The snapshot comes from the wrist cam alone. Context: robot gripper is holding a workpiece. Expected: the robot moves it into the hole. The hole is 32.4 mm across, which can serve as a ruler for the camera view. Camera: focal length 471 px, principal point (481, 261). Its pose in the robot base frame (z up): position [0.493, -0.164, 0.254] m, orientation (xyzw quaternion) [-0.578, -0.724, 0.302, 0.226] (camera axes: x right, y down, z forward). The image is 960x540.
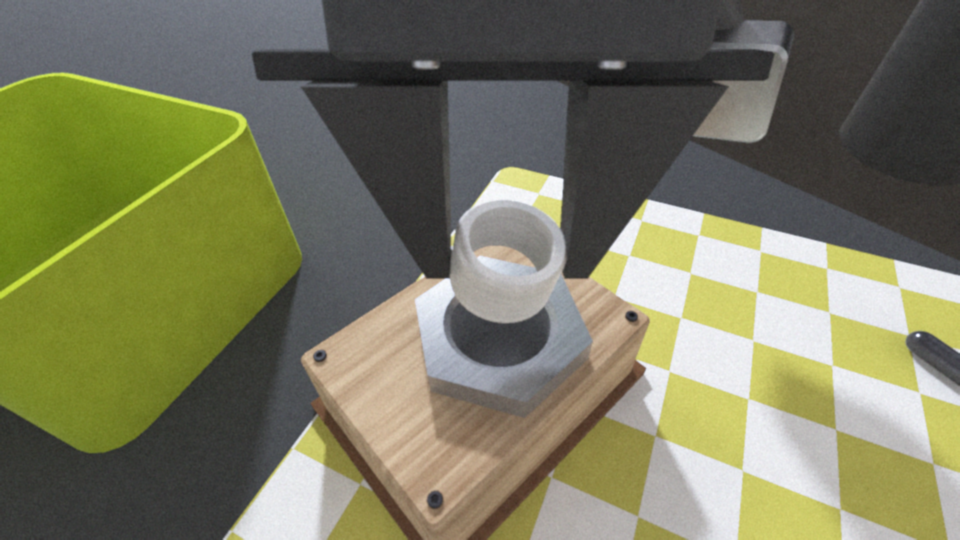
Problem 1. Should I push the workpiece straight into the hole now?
No. Tilt the workpiece's tail end 9° left and 8° to the far side, pivoting on its leading end. Then slide it straight in.
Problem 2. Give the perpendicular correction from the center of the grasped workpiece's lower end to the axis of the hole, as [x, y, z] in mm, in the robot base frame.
[0.6, 0.1, 0.0]
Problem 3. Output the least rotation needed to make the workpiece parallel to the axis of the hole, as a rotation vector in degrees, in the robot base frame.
[11, -6, 0]
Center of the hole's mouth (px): (500, 319)
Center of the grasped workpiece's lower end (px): (500, 276)
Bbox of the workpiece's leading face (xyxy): [449, 236, 550, 322]
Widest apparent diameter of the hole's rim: 102 px
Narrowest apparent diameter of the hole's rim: 81 px
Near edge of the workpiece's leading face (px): (498, 322)
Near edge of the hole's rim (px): (499, 363)
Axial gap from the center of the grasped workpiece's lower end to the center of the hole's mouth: 19.4 mm
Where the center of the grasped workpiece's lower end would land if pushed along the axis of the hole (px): (500, 317)
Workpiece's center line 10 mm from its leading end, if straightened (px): (500, 252)
